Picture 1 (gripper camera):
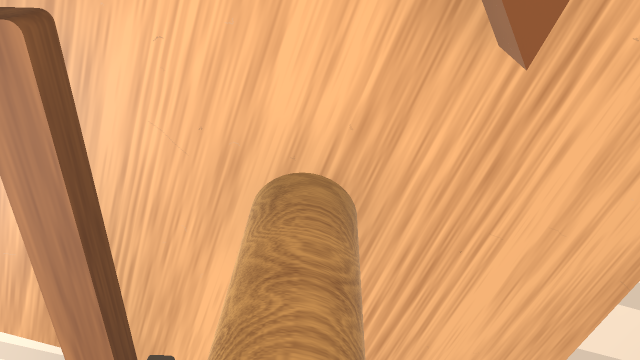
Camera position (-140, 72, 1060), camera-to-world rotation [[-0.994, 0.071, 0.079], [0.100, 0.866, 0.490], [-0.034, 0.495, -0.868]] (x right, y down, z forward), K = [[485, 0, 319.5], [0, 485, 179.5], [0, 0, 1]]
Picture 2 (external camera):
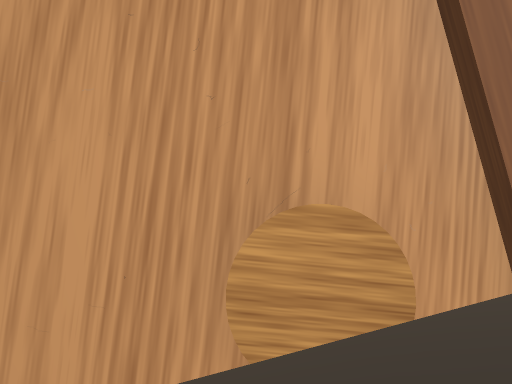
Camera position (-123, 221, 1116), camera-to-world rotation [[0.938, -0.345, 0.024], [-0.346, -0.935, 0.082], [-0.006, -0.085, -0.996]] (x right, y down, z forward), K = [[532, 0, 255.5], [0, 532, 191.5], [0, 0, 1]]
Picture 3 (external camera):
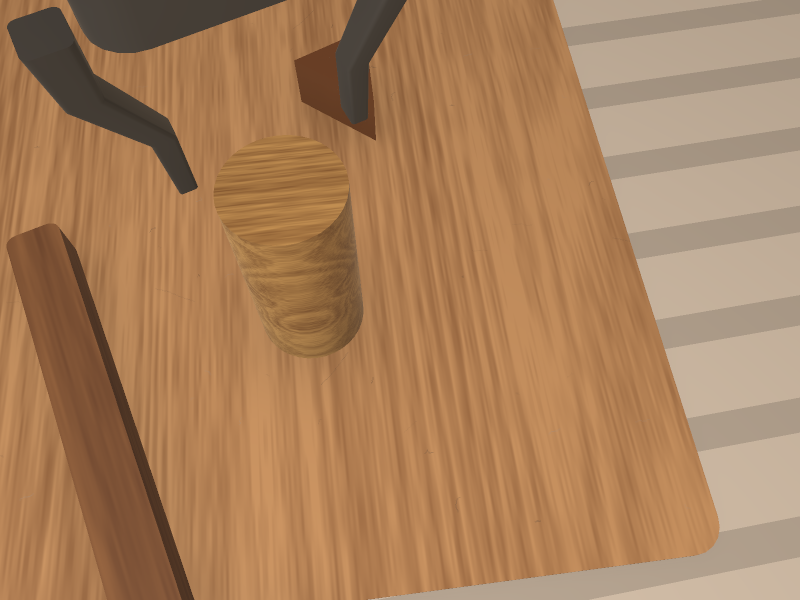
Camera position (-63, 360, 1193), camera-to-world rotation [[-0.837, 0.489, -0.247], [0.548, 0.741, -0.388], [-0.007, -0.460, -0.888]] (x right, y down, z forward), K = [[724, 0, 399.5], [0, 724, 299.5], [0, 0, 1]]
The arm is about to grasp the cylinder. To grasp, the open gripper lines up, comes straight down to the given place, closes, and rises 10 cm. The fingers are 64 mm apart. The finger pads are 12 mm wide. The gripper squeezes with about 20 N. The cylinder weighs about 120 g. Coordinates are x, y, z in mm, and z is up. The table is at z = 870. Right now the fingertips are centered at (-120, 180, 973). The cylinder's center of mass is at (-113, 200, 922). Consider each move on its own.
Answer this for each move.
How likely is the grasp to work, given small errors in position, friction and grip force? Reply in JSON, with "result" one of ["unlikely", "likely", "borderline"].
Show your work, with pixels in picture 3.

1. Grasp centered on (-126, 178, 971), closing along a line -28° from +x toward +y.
Open fingertips: (201, 145) and (364, 132)
Their height above the table: 101 mm
Way in: clear.
The fingers overlap it by 3 mm from their tips.
They only catch its edge, so the first finger pushes it aside.
Answer: {"result": "unlikely"}

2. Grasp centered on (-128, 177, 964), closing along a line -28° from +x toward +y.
Open fingertips: (211, 152) and (371, 139)
Their height above the table: 94 mm
Way in: clear.
The fingers overlap it by 9 mm from their tips.
They only catch its edge, so the first finger pushes it aside.
Answer: {"result": "unlikely"}

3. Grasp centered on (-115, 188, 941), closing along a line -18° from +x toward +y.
Open fingertips: (208, 230) and (358, 196)
Their height above the table: 71 mm
Way in: clear.
The fingers overlap it by 33 mm from their tips.
Width at the pads: 47 mm
Once gripped, the pads press on it about 15° from head-on.
Weight: about 120 g
Center of mass: (299, 258), 12 mm horizontally from the middle of where it's gripped
The pads can hold that.
Answer: {"result": "likely"}

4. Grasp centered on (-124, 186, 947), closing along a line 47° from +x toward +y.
Open fingertips: (278, 257) and (315, 132)
Their height above the table: 77 mm
Way in: a finger hits the cylinder at (274, 238).
Answer: {"result": "unlikely"}

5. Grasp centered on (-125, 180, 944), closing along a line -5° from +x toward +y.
Open fingertips: (224, 213) and (363, 155)
Their height above the table: 74 mm
Way in: clear.
The fingers overlap it by 29 mm from their tips.
They meet a corner or a slope.
That's too steep for friction to hold.
Answer: {"result": "unlikely"}
